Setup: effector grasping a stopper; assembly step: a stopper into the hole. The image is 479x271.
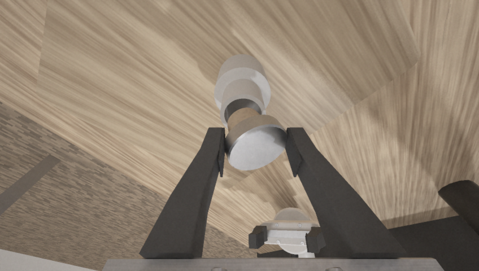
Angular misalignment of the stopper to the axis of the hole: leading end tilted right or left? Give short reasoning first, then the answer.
Leading end at (243, 121)
30 mm back along its center line: (258, 149)
If it were straight, that would be at (244, 148)
The difference has a component of 15.0 px right
At about 1.56 px/mm, that's 15.0 / 1.56 = 9.6 mm
Its tail end leans asin(9.6 / 30) = 19° that way, so its leading end points left
=> left
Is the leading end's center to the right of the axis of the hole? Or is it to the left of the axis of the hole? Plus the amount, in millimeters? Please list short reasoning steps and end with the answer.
Leading end at (243, 121), hole at (242, 115)
Gap along the axis ≈ 8.8 mm
Pushed straight in, it lands at (243, 115)
Its miss has a component of 0.1 px right
Scale that way ≈ 1.23 px/mm
Offset = 0.1 / 1.23 = 0.1 mm
=> right, 0.1 mm
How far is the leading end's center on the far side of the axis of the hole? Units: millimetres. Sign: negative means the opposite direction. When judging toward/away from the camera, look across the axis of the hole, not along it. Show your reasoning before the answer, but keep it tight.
Leading end at (243, 121), hole at (242, 115)
Gap along the axis ≈ 8.8 mm
Pushed straight in, it lands at (243, 115)
Its miss has a component of 0.0 px to the near side
Scale that way ≈ 1.04 px/mm
Offset = 0.0 / 1.04 = 0.0 mm
=> 0.0
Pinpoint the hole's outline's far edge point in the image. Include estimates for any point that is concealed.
(243, 130)
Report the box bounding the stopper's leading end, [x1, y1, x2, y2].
[227, 107, 258, 134]
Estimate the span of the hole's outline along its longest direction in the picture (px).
37 px
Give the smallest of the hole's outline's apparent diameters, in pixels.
32 px
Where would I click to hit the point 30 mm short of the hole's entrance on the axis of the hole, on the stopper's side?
(243, 139)
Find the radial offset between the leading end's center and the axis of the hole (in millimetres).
0.1 mm
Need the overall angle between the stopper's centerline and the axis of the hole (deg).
20°
